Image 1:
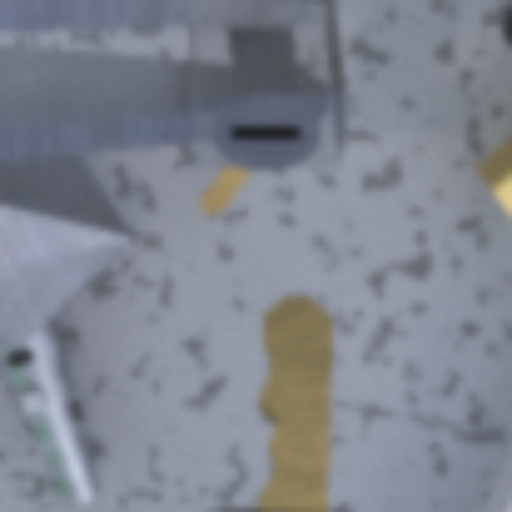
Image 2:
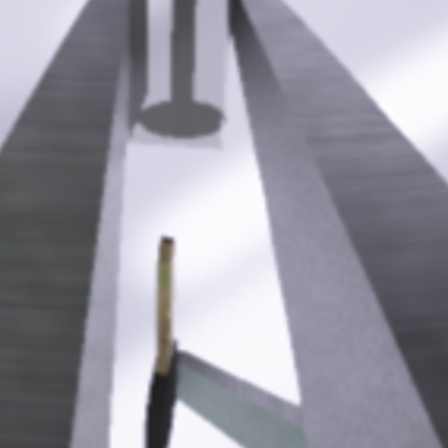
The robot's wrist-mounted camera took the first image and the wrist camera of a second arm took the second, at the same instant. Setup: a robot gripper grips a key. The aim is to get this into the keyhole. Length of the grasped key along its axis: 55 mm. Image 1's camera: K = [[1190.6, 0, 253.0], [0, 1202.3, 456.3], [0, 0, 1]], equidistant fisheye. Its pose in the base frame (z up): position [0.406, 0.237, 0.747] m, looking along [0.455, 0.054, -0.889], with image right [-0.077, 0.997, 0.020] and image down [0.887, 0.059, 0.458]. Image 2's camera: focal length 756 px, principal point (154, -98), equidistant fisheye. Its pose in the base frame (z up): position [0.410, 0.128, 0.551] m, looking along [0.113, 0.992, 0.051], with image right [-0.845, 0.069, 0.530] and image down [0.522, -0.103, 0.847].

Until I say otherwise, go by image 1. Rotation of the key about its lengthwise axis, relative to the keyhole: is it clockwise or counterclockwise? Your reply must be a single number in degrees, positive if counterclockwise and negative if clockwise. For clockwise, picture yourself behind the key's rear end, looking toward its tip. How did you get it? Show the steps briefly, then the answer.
Across its tip, its midline runs from (286, 301) to (307, 302)
Matched to the keyhole, that would run from (286, 301) to (307, 302)
So it's rolled about 0°
=> 0
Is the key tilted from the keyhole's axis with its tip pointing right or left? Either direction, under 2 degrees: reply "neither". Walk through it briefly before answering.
Tip at (297, 301)
20 mm back along its center line: (290, 444)
If it were straight, that would be at (306, 444)
The difference has a component of 15.7 px left
At about 8.87 px/mm, that's 15.7 / 8.87 = 1.8 mm
Its rear end leans asin(1.8 / 20) = 5° that way, so its tip points right
=> Right
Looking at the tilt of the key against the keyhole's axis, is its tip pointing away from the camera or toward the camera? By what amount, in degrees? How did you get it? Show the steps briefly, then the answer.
If it were straight, the key would be seen about 53° from end-on
It's seen about 53° from end-on
Its rear end leans 53 - 53 = 0°
=> 0 degrees
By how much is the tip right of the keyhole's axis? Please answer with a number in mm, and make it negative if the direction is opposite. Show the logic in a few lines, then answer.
Tip at (297, 301), keyhole at (266, 132)
Gap along the axis ≈ 26.5 mm
Pushed straight in, it lands at (286, 145)
Its miss has a component of 18.7 px right
Scale that way ≈ 7.44 px/mm
Offset = 18.7 / 7.44 = 2.5 mm
=> 2.5
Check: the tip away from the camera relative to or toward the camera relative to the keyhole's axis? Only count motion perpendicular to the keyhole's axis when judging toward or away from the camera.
Away
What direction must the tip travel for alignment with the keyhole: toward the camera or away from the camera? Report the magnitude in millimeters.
Toward, 2.7 mm
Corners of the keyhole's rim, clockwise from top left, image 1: (232, 125), (301, 124), (300, 140), (232, 141)
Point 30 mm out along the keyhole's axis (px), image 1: (276, 313)
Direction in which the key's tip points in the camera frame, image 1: [0.06, -0.86, 0.50]
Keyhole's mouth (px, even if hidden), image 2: (182, 118)
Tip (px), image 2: (166, 239)
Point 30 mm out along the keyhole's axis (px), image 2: (178, 263)
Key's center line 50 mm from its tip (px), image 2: (161, 432)
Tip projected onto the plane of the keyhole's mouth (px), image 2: (169, 110)
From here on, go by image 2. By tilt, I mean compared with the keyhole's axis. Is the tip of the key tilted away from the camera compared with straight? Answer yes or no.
yes
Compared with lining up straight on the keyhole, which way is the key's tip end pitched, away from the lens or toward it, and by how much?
Away from the lens, 5°
